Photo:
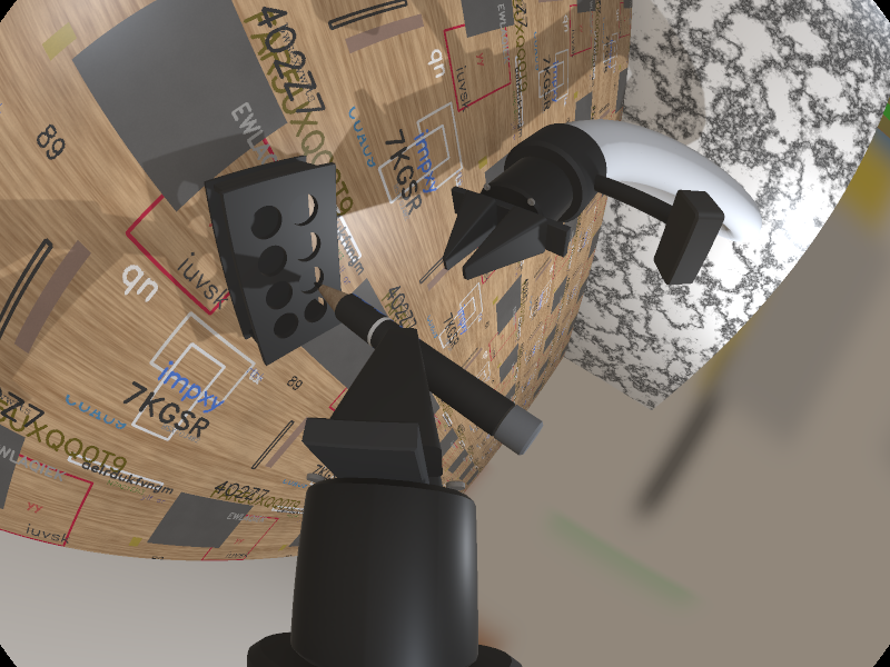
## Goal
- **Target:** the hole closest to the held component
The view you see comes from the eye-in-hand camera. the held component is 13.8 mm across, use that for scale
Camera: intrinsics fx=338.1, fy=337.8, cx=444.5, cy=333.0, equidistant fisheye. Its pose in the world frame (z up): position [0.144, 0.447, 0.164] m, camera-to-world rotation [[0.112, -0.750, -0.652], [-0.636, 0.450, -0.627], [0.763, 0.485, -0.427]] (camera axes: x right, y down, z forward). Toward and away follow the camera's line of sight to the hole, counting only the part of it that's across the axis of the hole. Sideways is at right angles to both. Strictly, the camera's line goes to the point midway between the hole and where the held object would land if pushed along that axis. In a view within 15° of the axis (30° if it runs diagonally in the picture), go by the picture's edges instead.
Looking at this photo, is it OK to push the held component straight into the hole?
Yes. It's lined up and straight, so push it straight in.
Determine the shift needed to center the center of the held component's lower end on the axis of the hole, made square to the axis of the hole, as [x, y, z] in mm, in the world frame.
[-0.4, -0.3, 0.0]
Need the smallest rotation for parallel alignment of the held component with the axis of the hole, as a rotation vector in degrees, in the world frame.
[0, 0, 0]
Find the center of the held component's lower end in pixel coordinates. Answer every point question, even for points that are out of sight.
(315, 283)
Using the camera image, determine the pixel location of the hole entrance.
(311, 280)
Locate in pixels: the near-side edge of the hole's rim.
(302, 273)
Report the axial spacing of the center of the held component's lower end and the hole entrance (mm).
3.8 mm
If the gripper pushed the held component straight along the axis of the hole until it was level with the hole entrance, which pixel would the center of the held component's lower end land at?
(311, 280)
